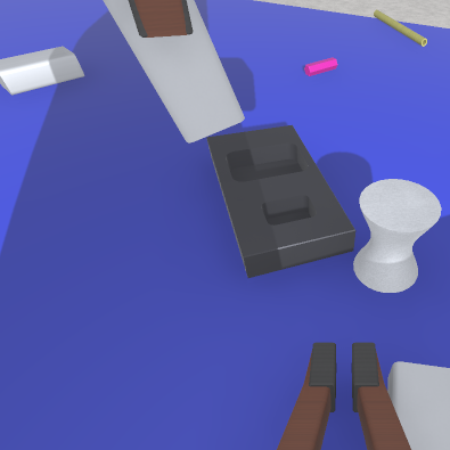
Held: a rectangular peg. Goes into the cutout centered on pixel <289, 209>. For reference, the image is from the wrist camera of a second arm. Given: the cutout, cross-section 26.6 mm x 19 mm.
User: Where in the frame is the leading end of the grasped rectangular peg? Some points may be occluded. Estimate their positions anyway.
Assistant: (213, 123)
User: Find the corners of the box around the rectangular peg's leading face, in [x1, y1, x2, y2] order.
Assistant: [181, 105, 246, 144]
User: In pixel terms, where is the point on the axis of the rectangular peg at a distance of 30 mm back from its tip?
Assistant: (173, 45)
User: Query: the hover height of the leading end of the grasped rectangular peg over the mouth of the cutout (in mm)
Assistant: 48 mm
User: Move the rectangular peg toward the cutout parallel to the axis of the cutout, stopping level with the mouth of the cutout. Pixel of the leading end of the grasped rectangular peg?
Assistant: (233, 211)
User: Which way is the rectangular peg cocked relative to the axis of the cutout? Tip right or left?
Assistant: right
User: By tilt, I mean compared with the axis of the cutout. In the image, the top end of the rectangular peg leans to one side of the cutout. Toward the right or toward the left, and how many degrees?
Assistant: Toward the left, 15°
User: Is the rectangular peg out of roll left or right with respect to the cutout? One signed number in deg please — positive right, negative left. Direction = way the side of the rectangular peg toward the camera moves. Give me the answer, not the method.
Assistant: 3
